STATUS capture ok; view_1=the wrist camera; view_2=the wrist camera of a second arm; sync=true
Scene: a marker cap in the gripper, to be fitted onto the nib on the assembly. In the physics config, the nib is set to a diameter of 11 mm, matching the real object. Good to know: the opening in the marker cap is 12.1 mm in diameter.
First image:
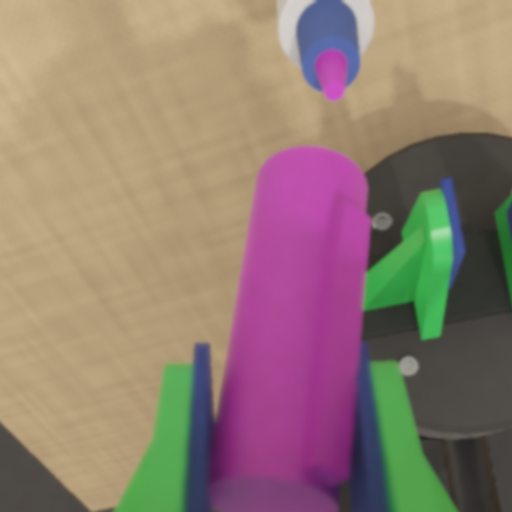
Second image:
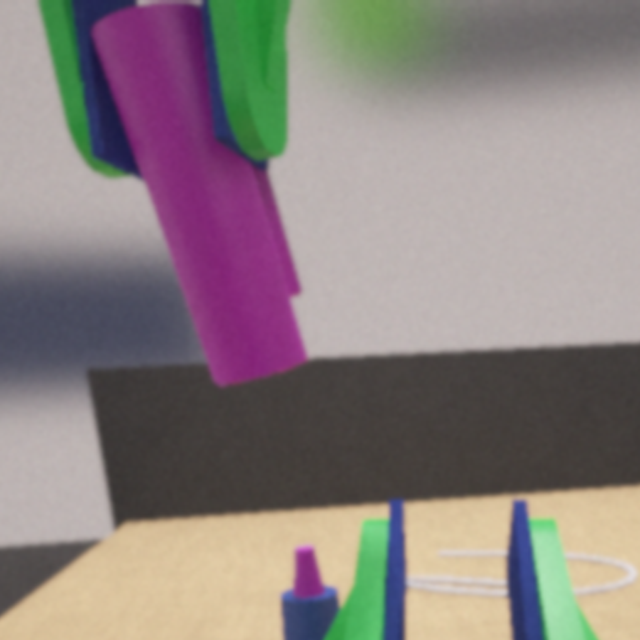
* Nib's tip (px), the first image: (334, 91)
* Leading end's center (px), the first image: (311, 186)
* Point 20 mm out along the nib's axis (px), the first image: (344, 166)
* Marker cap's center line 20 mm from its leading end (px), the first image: (295, 306)
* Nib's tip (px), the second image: (304, 548)
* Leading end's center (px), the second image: (262, 371)
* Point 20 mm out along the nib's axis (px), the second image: (292, 426)
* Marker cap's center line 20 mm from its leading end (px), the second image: (219, 238)
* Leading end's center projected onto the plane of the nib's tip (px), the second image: (281, 543)
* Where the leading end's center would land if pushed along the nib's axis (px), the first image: (301, 74)

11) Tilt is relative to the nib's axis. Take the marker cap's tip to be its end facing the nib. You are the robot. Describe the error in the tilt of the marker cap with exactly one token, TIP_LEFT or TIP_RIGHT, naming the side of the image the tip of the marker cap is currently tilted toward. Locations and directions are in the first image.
TIP_RIGHT

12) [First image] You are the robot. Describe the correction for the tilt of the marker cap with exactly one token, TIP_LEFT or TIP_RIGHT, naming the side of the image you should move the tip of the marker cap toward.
TIP_LEFT

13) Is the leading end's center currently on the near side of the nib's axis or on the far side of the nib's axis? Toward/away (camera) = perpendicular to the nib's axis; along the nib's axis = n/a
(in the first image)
Near side

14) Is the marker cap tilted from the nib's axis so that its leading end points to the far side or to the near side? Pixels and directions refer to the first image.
Near side

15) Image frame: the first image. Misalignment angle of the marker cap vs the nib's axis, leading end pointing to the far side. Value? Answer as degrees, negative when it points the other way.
-10
